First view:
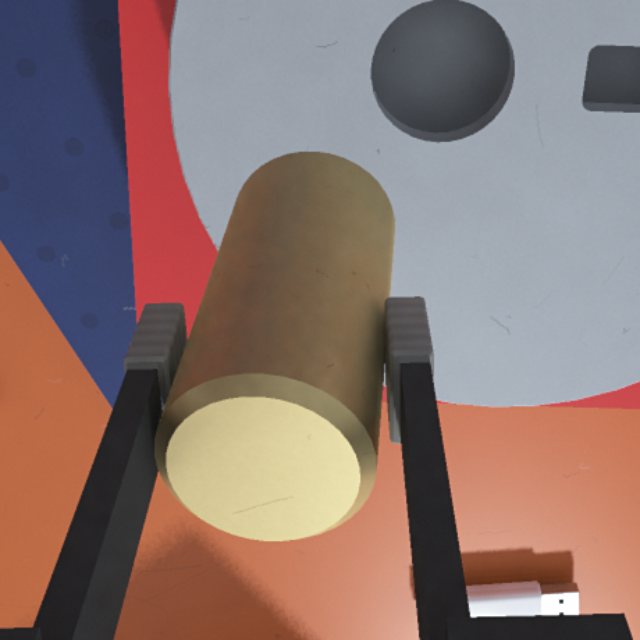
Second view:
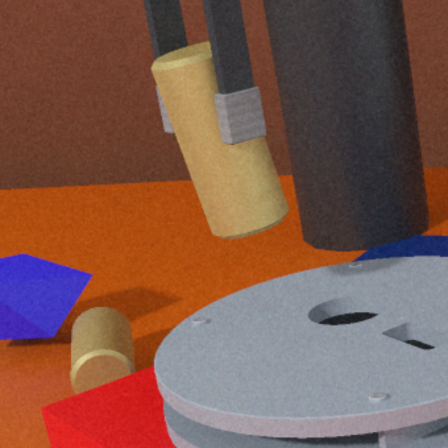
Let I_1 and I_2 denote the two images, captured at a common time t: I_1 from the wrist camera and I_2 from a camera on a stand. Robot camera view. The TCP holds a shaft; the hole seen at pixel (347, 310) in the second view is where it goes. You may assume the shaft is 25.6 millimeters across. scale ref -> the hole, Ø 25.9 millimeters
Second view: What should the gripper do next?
Swing the shaft's tail end 9.1° to the right, pivoting on its leading end. Move the shaft 2.56 cm to the right and 1.00 cm nearer to the camera. Then push it straight in.
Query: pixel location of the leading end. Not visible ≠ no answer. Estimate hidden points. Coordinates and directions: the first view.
[315, 219]
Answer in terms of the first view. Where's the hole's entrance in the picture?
[442, 72]
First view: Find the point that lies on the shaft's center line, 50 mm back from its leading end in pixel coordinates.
[272, 426]
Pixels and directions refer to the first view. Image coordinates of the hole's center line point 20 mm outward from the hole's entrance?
[453, 103]
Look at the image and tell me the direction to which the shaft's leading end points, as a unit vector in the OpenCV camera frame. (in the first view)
[0.07, -0.56, 0.83]
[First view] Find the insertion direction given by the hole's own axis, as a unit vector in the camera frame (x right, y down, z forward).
[-0.01, -0.44, 0.90]
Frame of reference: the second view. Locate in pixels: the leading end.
[252, 224]
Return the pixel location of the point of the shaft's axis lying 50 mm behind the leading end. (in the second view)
[199, 76]
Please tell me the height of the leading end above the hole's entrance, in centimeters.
3.05 cm
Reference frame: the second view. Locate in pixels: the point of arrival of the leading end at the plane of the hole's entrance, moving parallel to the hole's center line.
[267, 311]
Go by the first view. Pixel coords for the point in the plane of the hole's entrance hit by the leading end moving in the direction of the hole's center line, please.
[318, 158]
